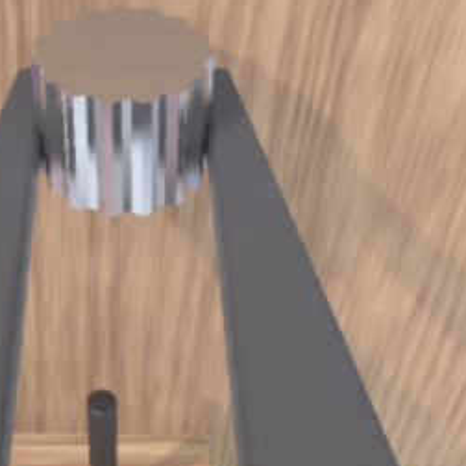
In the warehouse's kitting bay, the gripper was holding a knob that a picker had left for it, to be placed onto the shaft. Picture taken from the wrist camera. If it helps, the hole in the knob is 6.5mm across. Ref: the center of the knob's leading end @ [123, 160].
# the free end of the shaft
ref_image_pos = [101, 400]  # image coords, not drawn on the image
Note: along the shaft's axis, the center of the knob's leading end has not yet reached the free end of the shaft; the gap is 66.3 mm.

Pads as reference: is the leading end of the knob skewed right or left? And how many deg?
0°
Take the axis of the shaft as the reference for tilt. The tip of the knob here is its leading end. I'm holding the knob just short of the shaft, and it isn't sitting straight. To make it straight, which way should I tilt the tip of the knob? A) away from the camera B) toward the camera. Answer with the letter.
A
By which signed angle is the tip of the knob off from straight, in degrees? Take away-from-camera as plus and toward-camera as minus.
-4°
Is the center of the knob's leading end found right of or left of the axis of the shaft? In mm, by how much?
Right, 4.4 mm
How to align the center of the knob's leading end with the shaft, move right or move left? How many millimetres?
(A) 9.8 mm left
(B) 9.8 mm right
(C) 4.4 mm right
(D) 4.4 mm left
D
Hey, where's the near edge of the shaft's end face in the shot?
[101, 412]
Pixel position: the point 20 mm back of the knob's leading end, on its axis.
[122, 53]
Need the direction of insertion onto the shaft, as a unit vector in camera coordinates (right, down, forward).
[0.00, 0.76, 0.65]
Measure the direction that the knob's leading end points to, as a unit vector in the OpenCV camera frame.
[0.01, 0.81, 0.59]
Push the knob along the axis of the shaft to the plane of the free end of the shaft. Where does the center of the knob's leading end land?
[123, 396]
